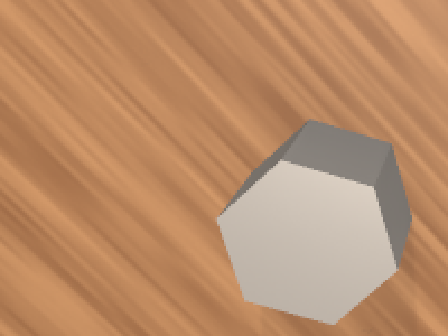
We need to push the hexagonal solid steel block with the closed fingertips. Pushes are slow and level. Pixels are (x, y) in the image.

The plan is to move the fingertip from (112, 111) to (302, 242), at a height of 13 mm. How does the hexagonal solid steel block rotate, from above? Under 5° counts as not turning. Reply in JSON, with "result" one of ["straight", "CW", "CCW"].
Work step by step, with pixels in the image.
In the image, it goes mostly right.
The center of mass is at (321, 218). Projected to the push's height, it's at (324, 213).
The push's line passes below the center of mass.
Pushing right, below the center of mass, turns it counterclockwise.
Answer: {"result": "CCW"}
